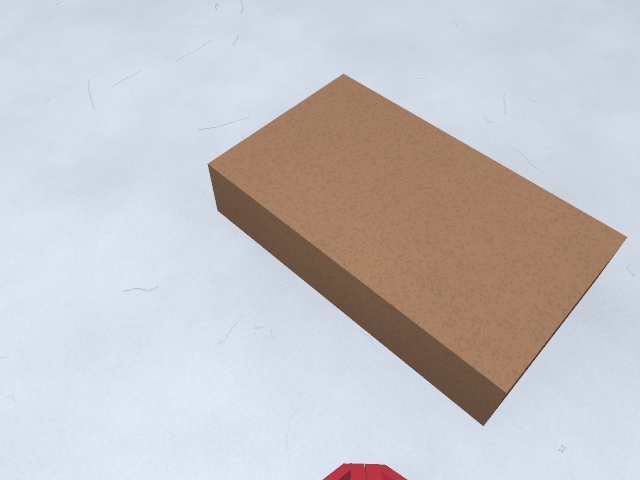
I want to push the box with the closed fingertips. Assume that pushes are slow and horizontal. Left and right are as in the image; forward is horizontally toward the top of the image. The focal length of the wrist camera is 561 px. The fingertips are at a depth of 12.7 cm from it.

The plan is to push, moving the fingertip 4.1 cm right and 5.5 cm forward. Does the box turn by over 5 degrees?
Yes

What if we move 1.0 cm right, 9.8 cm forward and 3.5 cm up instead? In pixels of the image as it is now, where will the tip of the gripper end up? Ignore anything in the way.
(391, 81)
